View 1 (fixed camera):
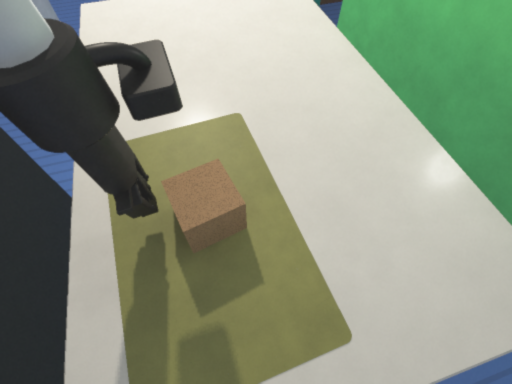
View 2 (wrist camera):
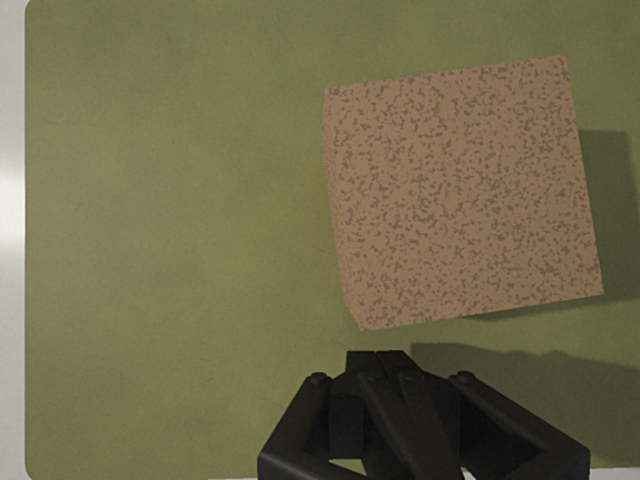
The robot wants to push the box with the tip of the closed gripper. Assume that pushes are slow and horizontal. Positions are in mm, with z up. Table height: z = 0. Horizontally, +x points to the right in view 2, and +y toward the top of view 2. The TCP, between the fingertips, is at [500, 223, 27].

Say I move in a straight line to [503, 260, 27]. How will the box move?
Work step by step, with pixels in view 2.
The push goes from [375, 375] to [381, 270].
In view 2, it goes mostly up.
The center of mass is at [431, 203].
The push's line passes left of the center of mass.
Pushing up, left of the center of mass, turns it clockwise.
Answer: It slides, and turns clockwise by about 10° (seen from above).

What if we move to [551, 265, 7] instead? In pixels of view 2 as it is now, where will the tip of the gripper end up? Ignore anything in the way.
[488, 256]

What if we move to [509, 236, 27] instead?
[400, 339]

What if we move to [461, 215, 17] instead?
[265, 388]
